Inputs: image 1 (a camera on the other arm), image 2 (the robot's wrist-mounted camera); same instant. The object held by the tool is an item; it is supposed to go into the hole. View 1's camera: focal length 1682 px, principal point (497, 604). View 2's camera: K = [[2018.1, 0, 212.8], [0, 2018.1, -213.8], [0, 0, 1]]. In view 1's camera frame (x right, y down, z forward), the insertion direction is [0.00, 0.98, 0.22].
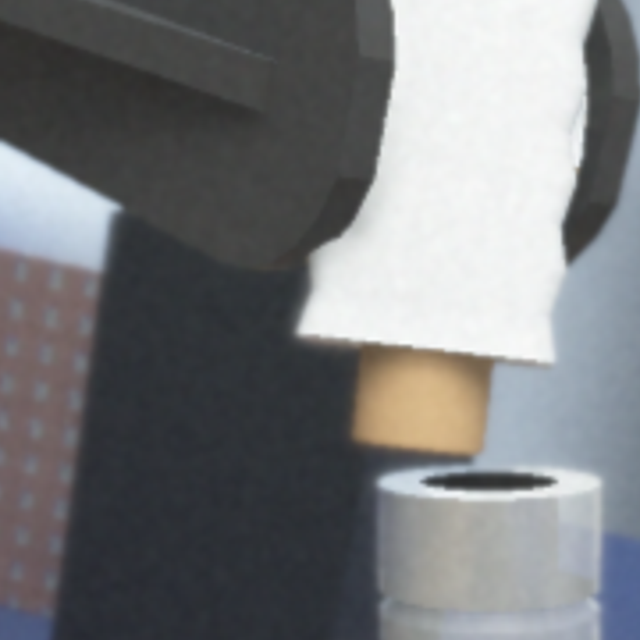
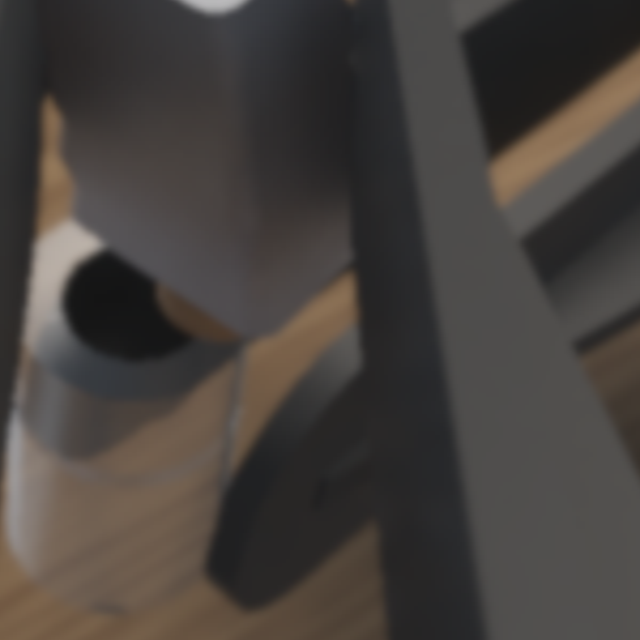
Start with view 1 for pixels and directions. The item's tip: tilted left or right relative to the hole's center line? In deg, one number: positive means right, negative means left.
-7

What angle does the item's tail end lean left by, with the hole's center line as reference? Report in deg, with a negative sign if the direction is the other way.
-7

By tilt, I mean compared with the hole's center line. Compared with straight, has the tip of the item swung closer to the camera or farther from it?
closer

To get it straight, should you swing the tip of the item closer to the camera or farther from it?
farther

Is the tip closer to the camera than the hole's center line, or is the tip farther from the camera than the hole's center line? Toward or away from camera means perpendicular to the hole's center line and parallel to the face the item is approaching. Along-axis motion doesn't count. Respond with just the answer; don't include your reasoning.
Closer

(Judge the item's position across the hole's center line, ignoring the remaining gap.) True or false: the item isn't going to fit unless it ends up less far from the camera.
False

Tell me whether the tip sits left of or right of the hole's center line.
Left

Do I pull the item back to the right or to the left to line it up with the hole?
right
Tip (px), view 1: (417, 448)
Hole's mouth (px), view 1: (489, 481)
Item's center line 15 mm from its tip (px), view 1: (443, 211)
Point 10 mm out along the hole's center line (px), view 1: (489, 328)
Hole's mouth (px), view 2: (134, 300)
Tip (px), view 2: (227, 285)
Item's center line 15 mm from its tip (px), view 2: (204, 116)
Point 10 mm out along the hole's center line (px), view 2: (144, 189)
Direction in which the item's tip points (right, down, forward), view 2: [0.09, 0.78, 0.62]
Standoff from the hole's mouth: 3 mm
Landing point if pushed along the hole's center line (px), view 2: (224, 312)
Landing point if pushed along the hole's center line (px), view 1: (418, 488)
